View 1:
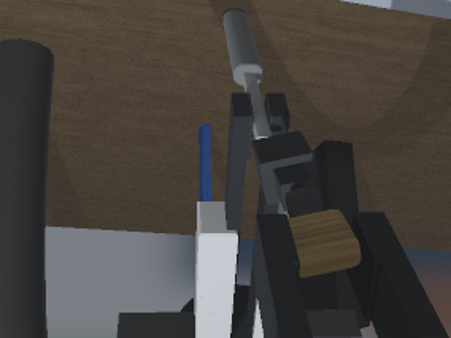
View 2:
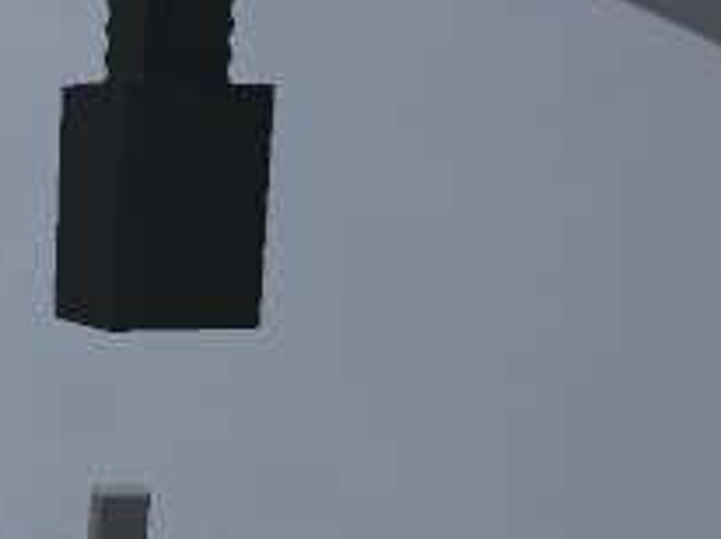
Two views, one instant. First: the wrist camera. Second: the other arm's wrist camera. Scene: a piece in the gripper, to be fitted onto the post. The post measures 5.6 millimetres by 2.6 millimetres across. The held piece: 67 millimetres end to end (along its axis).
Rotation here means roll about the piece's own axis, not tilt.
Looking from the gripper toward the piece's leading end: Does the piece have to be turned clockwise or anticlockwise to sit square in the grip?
Clockwise

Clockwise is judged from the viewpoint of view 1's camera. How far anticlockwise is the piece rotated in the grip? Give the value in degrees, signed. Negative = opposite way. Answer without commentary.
12.0

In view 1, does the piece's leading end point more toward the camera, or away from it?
Away
